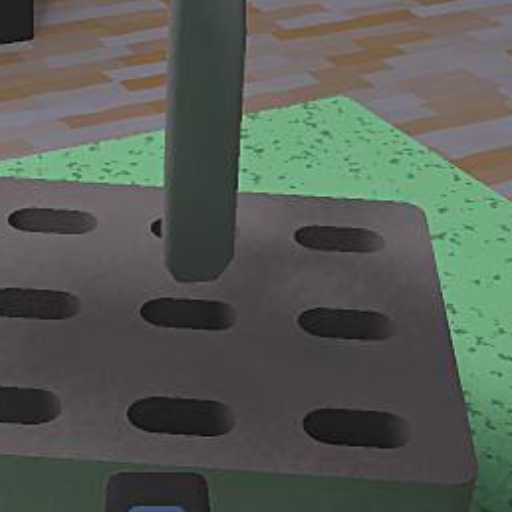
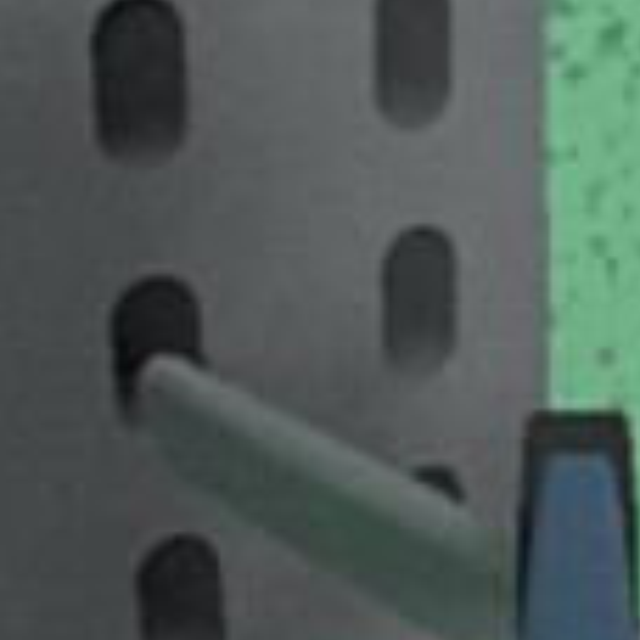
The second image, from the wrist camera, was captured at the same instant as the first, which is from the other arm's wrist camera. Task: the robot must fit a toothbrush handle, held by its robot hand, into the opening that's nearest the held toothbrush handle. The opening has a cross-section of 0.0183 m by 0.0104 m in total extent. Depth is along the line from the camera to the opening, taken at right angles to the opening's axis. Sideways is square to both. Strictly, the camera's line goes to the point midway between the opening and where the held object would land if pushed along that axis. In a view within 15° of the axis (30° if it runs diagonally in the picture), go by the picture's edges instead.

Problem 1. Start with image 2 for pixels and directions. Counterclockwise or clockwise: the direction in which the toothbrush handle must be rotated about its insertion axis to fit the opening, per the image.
clockwise
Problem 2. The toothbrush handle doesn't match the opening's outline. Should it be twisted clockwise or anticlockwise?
clockwise
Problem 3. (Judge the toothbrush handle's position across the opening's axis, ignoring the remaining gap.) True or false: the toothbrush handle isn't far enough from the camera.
True
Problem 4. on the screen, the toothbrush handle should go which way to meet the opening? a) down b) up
b
